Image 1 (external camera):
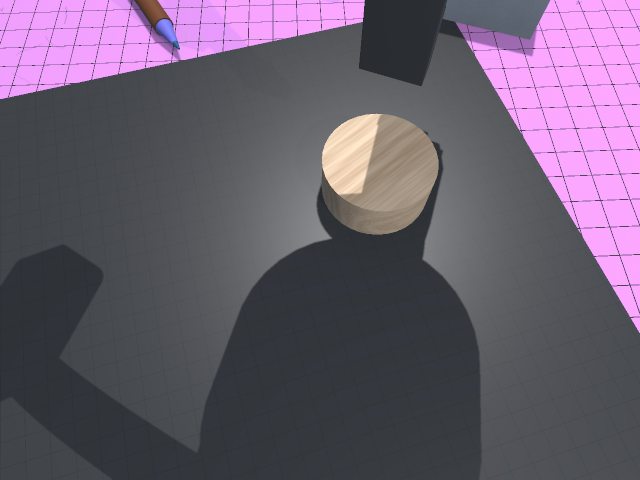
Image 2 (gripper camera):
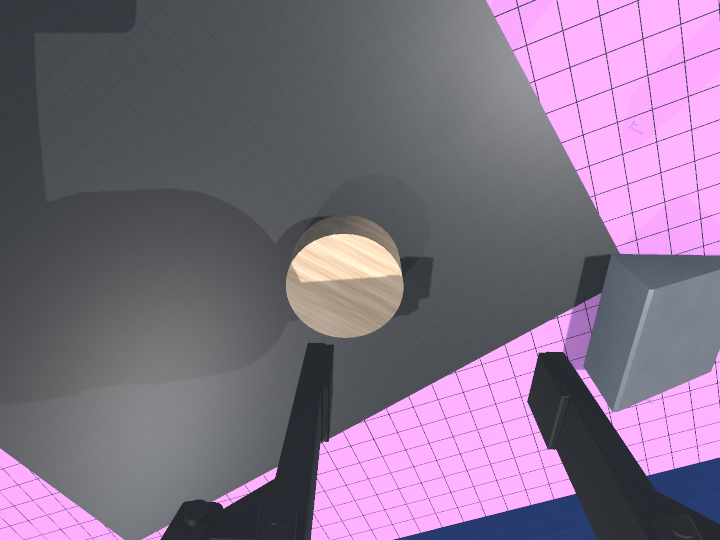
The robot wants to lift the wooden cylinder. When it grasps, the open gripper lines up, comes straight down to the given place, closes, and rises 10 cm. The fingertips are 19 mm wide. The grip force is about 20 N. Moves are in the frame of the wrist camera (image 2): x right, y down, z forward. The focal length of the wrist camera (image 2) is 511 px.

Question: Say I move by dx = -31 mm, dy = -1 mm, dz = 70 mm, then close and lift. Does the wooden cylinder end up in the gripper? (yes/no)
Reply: no

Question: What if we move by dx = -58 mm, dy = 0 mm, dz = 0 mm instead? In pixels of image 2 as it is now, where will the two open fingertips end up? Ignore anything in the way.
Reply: [139, 369] and [339, 376]

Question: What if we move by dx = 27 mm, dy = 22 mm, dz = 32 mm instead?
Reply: [412, 413] and [576, 419]

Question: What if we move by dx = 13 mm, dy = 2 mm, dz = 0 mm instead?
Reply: [376, 376] and [574, 383]

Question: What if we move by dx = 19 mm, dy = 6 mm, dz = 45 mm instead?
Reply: [388, 363] and [542, 369]
